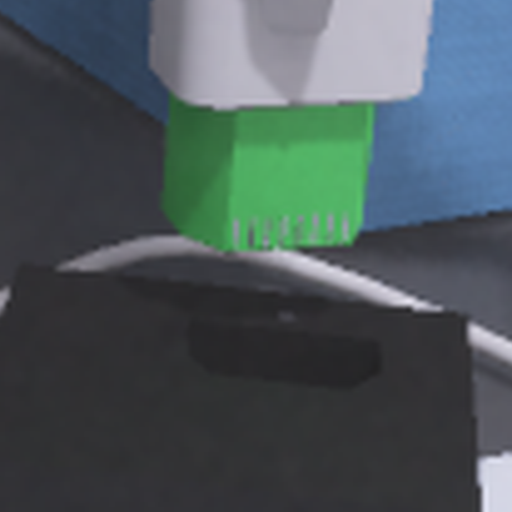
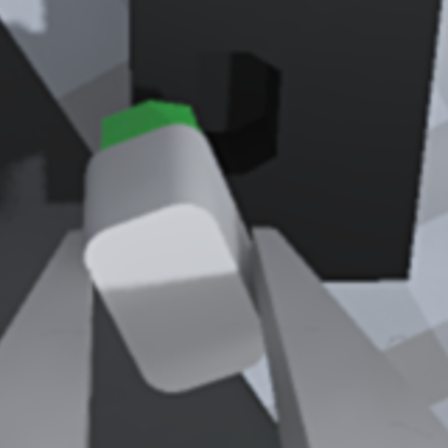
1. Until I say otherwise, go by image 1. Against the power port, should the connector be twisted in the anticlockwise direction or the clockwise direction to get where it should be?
clockwise
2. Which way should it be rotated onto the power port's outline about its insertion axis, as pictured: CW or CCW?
CW
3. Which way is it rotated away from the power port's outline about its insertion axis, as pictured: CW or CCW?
CCW
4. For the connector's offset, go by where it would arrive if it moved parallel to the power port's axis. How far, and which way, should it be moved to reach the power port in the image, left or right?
3.3 mm right
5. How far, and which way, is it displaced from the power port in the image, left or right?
3.3 mm left
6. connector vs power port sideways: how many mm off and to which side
3.3 mm, left
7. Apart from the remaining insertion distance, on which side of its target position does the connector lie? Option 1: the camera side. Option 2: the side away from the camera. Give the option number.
2
